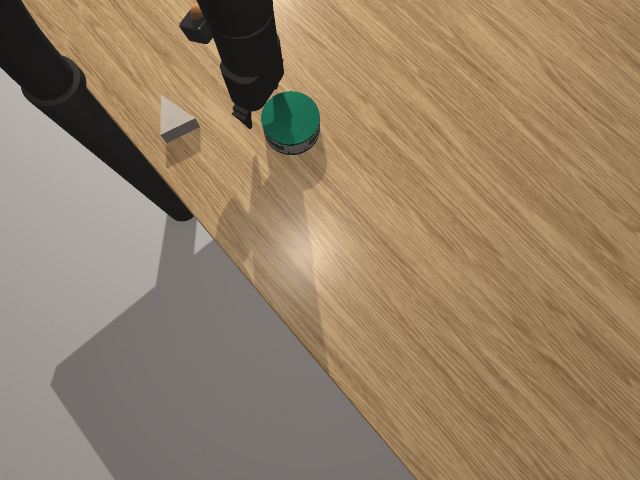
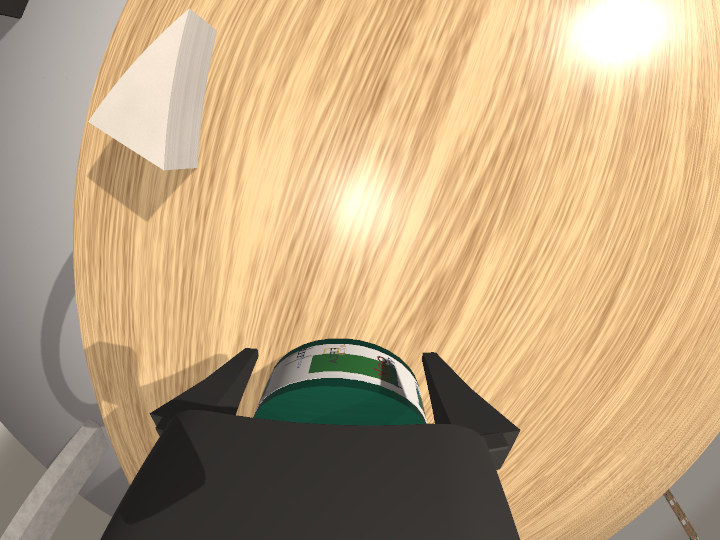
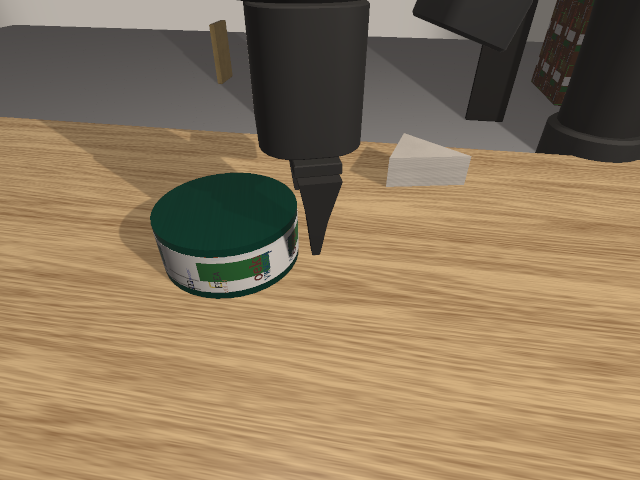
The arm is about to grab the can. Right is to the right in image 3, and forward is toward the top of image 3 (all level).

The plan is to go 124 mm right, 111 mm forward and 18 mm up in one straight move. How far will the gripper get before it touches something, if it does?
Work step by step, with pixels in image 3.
Path of the gripper's tip: [305, 216] to [457, 125]
Height above the table: 22 mm to 40 mm
Nothing is in the way.
Answer: All the way
